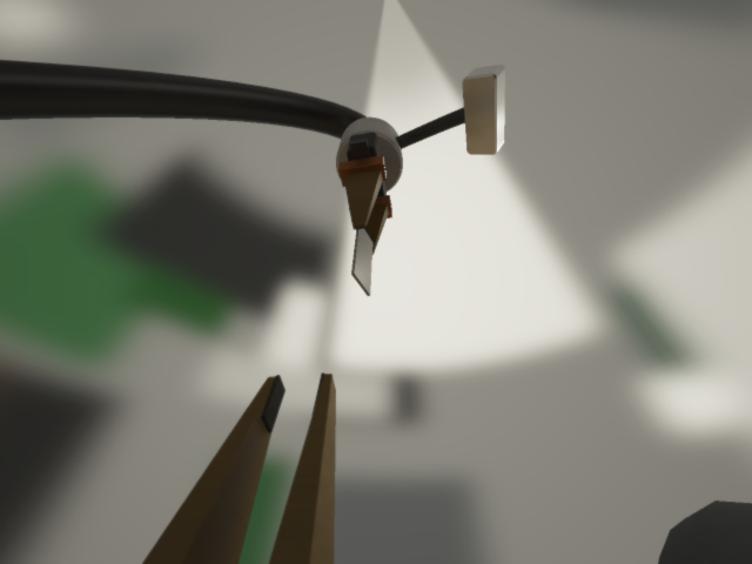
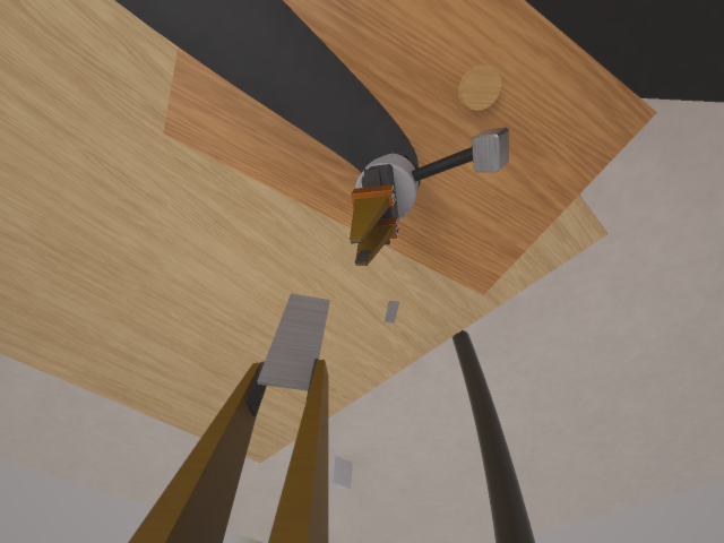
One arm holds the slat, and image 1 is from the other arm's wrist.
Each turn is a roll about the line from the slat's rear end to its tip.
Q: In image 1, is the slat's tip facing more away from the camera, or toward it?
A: Toward

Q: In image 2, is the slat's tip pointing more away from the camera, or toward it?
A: Away

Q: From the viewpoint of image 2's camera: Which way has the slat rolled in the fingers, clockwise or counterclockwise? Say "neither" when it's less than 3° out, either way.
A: Clockwise

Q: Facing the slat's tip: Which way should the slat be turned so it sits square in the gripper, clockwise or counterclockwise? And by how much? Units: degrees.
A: 16° clockwise
